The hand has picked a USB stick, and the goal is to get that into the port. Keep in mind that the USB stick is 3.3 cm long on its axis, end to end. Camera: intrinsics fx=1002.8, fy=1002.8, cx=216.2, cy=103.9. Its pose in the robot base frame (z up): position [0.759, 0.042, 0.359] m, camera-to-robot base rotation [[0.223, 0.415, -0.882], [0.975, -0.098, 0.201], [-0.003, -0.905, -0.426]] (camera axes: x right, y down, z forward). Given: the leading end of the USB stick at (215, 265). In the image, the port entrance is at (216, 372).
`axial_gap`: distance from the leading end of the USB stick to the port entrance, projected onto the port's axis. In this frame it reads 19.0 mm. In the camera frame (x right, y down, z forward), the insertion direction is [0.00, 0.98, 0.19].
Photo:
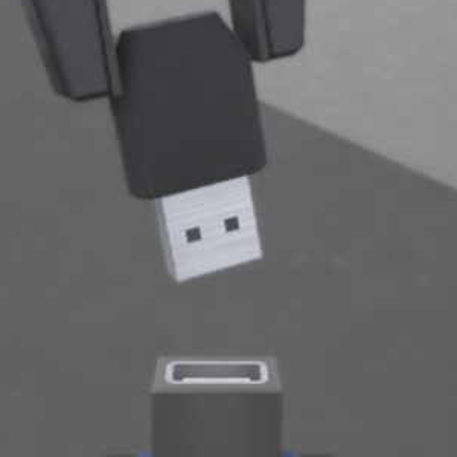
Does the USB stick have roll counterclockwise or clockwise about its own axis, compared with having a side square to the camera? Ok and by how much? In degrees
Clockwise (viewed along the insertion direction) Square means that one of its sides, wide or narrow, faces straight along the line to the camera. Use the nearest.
Counterclockwise, 14.0 degrees
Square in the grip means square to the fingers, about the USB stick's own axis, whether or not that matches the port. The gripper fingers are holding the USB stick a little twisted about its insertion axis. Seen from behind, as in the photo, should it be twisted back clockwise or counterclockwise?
Counterclockwise
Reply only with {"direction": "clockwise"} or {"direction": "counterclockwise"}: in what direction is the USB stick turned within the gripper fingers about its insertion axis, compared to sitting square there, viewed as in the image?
{"direction": "clockwise"}
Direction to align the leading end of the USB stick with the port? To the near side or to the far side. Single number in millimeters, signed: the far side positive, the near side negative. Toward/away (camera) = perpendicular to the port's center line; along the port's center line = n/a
+8
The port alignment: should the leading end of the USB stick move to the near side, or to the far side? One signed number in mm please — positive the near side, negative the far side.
-8
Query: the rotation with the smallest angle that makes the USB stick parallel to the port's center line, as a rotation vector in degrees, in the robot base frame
[-10, 2, -2]
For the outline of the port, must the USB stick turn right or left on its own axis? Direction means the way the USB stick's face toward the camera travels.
Left
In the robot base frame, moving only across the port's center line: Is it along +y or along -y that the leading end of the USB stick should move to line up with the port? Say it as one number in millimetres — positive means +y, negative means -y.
+2
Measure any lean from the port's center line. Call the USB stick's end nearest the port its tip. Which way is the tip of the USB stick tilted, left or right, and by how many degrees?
Right, 10.2 degrees
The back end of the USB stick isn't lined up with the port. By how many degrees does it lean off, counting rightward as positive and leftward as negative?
-10.2°
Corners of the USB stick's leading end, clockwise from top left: (167, 272), (251, 249), (263, 258), (176, 283)
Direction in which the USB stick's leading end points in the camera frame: [0.18, 0.96, 0.20]
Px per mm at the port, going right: 7.0
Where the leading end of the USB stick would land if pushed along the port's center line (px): (215, 398)
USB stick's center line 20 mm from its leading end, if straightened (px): (215, 117)
